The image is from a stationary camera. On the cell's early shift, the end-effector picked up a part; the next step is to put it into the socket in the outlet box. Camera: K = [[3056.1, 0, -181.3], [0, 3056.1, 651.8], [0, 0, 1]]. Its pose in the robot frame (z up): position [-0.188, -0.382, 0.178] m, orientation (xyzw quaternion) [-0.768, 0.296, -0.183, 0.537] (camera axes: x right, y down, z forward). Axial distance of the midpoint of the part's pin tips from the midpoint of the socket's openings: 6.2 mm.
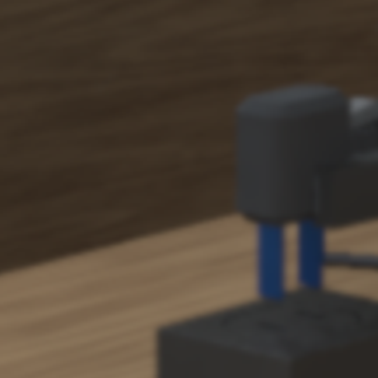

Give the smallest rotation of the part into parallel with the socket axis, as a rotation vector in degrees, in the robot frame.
[0, 0, 0]
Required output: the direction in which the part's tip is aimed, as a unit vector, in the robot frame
[0.00, 0.00, -1.00]
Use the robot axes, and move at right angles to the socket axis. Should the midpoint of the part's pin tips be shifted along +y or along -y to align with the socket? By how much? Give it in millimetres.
0 mm
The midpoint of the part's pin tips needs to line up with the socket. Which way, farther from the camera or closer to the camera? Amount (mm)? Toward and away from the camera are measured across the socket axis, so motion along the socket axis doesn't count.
Unclear from this view: somewhere between 10 mm closer and 2 mm farther. I'd look again from closer, or from another side.
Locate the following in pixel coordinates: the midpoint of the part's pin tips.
(290, 292)
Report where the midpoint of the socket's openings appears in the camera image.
(291, 321)
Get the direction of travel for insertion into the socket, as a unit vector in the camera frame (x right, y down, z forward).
[0.04, 0.93, 0.36]
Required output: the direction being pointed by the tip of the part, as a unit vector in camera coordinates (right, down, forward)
[0.04, 0.93, 0.35]
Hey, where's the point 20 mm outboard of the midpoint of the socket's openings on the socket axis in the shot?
(293, 228)
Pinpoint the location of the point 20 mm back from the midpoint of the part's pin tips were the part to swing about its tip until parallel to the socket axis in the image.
(292, 199)
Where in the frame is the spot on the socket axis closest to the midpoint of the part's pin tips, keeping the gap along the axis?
(292, 292)
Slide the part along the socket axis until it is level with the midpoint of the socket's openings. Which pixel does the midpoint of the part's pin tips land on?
(289, 320)
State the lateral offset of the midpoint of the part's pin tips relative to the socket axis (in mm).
0
